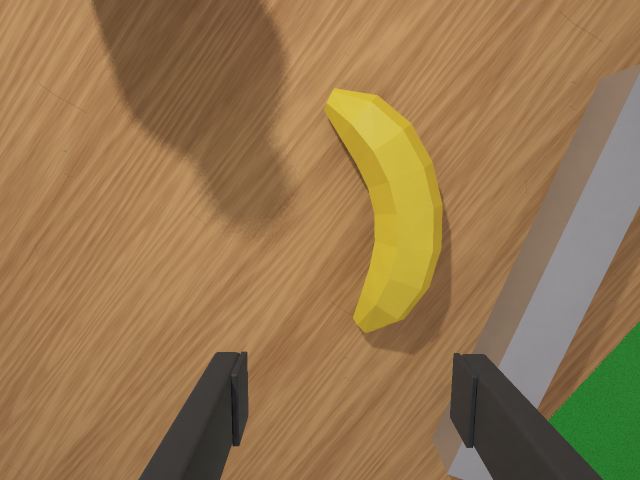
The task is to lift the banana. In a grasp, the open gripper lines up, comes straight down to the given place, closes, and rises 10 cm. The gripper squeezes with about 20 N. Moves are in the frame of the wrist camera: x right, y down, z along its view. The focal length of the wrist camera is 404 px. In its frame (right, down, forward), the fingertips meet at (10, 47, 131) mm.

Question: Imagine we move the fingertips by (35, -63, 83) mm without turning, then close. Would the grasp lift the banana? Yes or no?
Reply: Yes

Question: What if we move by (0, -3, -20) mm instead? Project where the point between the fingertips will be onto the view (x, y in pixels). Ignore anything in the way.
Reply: (355, 398)

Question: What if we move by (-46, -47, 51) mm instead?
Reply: (238, 239)

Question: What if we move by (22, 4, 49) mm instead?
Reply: (390, 353)

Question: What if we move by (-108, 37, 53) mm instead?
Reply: (104, 424)
